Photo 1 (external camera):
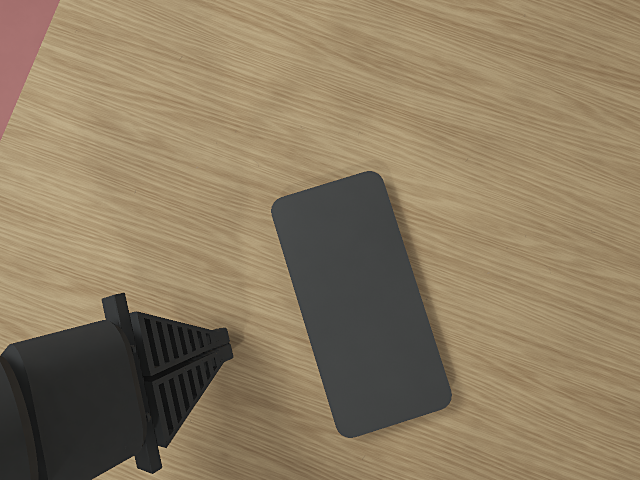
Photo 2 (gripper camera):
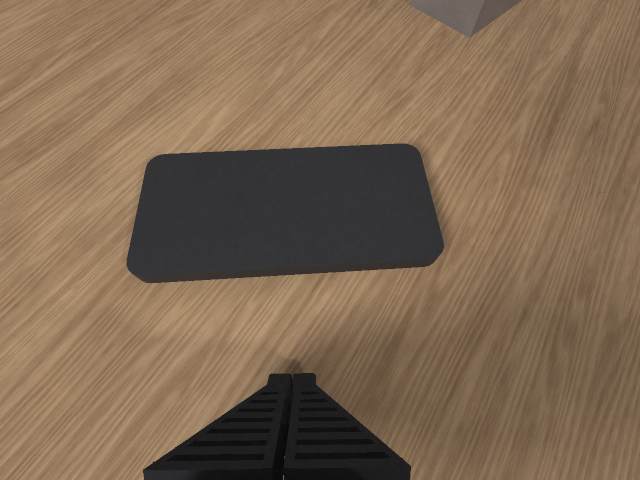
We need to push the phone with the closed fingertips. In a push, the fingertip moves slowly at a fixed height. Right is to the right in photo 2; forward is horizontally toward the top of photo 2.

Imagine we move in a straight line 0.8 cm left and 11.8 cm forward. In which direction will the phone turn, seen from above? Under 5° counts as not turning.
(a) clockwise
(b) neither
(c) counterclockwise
b

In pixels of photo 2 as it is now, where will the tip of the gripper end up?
(285, 172)

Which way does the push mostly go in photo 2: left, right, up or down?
up
